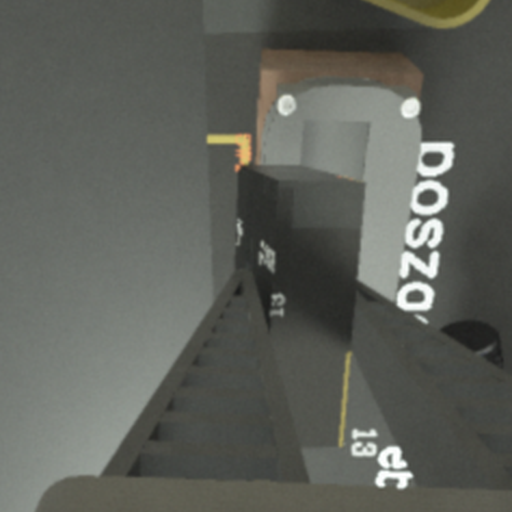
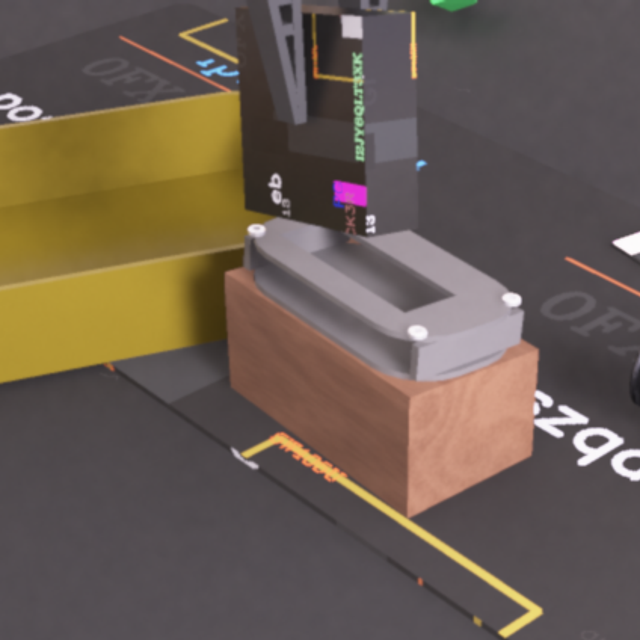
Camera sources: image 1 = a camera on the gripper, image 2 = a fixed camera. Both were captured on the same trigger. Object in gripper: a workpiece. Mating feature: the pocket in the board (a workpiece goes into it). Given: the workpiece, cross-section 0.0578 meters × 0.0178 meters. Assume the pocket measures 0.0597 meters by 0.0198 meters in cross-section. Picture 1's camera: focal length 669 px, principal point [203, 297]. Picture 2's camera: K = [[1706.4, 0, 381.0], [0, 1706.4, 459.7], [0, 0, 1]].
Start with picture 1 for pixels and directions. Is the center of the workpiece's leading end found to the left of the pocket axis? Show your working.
Leading end at [264, 265], pocket at [326, 215]
Gap along the axis ≈ 22.8 mm
Pushed straight in, it lands at [259, 234]
Its miss has a component of 69.5 px to the left
Scale that way ≈ 3.17 px/mm
Offset = 69.5 / 3.17 = 21.9 mm
Answer: yes
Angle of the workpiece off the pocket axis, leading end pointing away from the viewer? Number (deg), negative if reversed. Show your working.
Leading end at [264, 265]
50 mm back along its center line: [304, 311]
If it were straight, that would be at [280, 362]
The difference has a component of 38.7 px toward the viewer
At about 3.81 px/mm, that's 38.7 / 3.81 = 10.2 mm
Its back end leans asin(10.2 / 50) = 12° that way, so its leading end points away from the viewer
Answer: +12
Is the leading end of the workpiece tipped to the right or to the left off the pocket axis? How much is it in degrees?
left, 10 deg
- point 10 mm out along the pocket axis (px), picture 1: [331, 228]
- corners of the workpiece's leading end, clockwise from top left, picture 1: [238, 163], [300, 165], [289, 359], [230, 359]
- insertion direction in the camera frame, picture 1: [0.01, -0.48, 0.88]
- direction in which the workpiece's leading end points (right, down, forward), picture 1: [-0.09, -0.25, 0.97]
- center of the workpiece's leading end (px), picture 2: [328, 218]
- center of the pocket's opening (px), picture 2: [365, 264]
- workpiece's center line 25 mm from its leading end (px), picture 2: [325, 129]
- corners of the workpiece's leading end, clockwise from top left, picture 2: [244, 209], [294, 201], [418, 228], [367, 237]
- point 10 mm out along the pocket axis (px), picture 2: [367, 233]
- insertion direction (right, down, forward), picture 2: [-0.07, 0.83, 0.55]
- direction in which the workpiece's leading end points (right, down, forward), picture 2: [0.02, 0.95, 0.32]
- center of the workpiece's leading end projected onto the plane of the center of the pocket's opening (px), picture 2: [324, 290]
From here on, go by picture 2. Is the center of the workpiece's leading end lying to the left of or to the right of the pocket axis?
left
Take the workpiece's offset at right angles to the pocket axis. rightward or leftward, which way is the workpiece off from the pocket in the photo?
leftward
